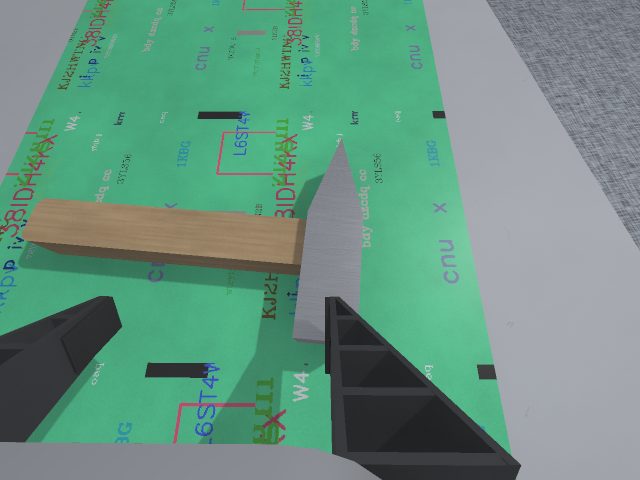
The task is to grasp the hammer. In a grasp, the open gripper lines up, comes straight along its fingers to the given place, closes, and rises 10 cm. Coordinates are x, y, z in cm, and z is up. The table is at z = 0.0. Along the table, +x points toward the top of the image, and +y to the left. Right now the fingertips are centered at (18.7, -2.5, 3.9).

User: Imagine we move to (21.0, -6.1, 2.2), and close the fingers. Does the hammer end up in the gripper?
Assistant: Yes.

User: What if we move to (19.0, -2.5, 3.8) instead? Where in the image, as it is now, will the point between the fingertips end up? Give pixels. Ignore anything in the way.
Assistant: (222, 305)
